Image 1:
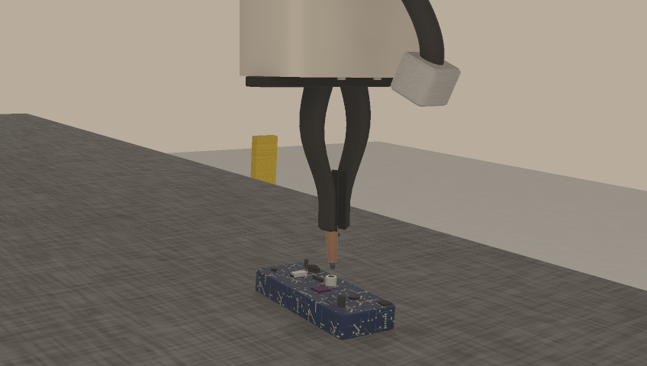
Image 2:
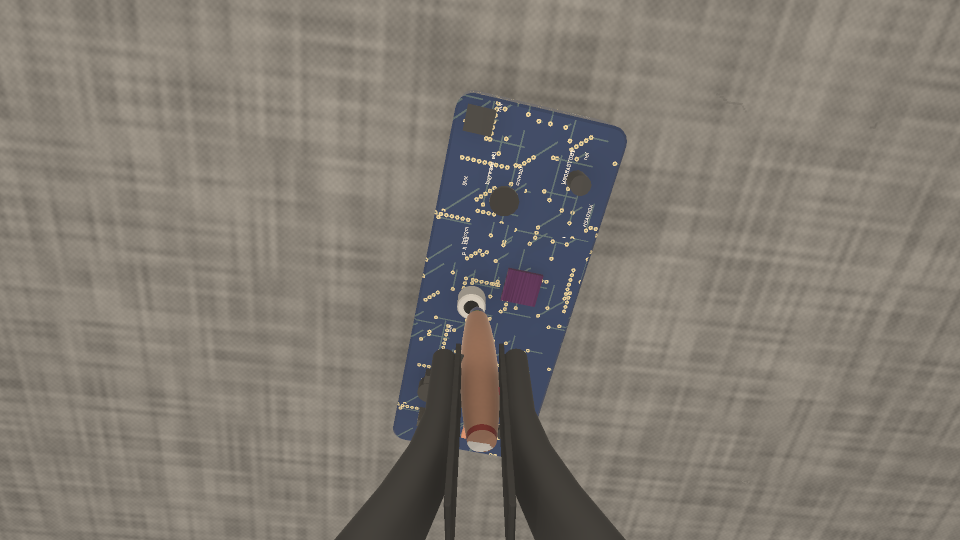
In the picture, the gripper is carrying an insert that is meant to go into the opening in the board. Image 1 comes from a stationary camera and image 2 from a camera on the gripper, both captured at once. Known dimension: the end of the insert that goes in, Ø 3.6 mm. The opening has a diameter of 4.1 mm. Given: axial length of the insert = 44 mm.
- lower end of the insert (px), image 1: (332, 269)
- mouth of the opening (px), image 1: (331, 276)
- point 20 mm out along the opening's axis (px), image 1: (332, 246)
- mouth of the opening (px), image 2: (471, 307)
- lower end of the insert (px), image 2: (476, 309)
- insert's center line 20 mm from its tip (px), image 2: (478, 357)
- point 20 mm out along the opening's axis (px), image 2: (470, 346)
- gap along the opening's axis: 6 mm
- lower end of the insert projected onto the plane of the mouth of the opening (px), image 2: (476, 300)
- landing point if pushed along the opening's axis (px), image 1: (332, 277)
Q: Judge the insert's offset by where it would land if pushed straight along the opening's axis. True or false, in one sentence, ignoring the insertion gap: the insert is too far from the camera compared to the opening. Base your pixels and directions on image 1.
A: False, it is not too far from the camera.
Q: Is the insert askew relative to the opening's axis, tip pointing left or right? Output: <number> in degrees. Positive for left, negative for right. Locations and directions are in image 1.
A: -4
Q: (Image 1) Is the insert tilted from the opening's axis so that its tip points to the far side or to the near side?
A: near side
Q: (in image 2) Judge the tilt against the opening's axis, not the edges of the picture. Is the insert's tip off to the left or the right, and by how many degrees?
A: The left, 2°
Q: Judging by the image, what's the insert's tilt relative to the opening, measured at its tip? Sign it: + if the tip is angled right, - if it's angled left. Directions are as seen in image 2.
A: -2°
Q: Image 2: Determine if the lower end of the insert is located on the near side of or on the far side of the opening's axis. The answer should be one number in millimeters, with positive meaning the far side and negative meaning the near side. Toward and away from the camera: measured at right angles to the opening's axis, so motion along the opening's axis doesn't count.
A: -2
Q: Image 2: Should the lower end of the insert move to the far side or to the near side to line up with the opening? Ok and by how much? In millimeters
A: 2 mm to the far side
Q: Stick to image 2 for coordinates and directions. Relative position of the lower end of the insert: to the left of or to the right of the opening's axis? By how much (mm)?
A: 1 mm right
